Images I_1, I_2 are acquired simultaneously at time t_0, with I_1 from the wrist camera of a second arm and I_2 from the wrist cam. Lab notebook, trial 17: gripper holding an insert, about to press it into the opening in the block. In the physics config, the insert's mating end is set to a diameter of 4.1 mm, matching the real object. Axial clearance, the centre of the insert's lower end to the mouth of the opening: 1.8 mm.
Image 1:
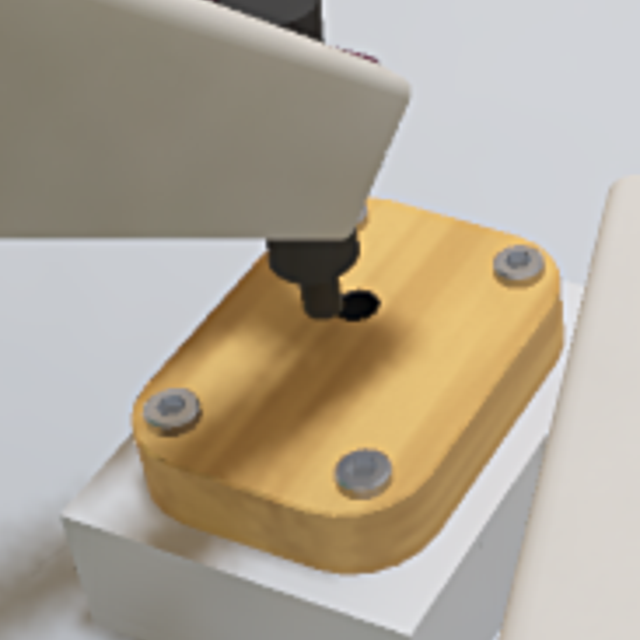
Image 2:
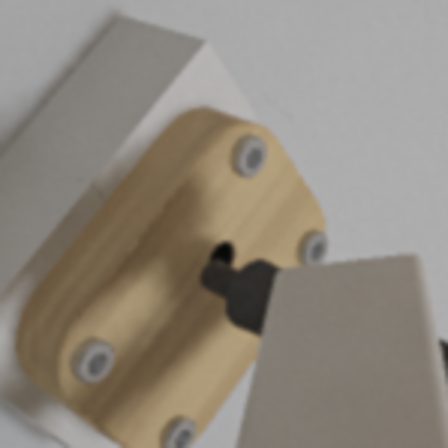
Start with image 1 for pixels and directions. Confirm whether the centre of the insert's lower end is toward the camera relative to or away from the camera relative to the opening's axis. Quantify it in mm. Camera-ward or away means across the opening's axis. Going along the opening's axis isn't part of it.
toward, 1 mm
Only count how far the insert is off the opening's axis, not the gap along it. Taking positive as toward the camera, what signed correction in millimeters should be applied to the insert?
-1 mm
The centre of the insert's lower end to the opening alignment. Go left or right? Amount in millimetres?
right, 3 mm
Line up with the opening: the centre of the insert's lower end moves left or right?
right
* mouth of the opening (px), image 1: [356, 305]
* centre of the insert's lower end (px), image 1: [323, 307]
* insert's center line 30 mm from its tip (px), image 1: [282, 74]
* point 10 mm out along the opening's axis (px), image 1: [345, 233]
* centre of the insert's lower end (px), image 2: [211, 274]
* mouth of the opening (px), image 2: [222, 258]
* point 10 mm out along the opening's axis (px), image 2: [277, 283]
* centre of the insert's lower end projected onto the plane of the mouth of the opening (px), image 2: [201, 270]
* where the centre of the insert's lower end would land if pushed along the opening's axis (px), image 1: [326, 320]
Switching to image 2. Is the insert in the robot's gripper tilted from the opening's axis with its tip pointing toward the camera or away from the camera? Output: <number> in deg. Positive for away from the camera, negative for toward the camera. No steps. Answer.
0.0
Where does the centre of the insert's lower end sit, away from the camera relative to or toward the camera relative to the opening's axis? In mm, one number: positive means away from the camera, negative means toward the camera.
-3
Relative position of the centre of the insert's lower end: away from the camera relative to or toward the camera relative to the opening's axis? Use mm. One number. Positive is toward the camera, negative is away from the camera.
3
